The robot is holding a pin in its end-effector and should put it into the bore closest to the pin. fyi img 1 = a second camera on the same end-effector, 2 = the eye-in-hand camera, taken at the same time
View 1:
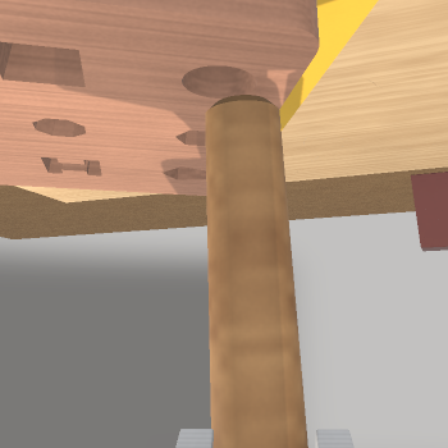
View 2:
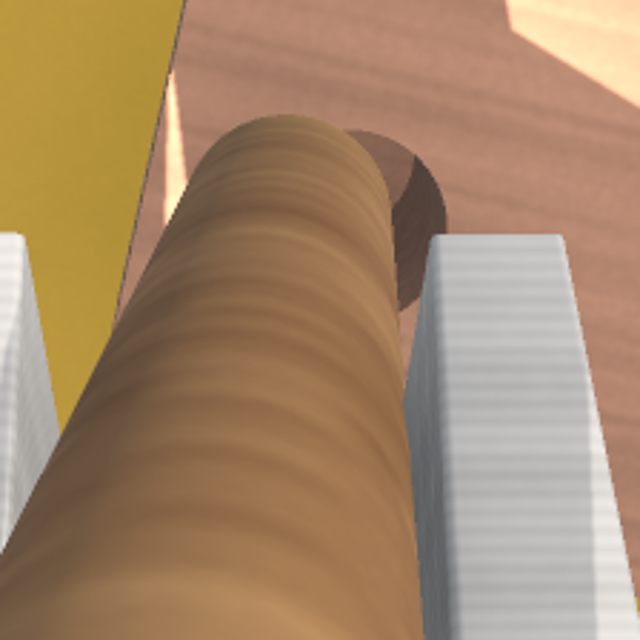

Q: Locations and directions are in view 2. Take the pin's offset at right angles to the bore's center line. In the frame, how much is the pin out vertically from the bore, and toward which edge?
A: 1.9 mm, toward the top edge
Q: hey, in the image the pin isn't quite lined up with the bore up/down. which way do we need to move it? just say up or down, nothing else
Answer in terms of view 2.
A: down
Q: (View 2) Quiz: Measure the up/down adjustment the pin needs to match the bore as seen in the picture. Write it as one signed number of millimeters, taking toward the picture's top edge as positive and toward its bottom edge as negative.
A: -1.9 mm
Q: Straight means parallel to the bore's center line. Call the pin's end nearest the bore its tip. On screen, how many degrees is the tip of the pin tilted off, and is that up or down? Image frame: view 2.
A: 3°, down
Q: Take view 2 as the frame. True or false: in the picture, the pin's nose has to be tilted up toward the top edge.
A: True
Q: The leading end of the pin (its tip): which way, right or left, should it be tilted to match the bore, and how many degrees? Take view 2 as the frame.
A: Left, 4°
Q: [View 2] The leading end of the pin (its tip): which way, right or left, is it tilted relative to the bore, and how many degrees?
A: Right, 4°
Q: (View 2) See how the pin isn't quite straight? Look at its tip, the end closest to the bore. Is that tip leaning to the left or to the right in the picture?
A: Right
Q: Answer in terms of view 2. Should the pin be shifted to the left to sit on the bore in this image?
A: No
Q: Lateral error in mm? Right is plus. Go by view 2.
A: -3.9 mm
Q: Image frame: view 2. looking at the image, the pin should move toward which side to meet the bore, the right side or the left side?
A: the right side
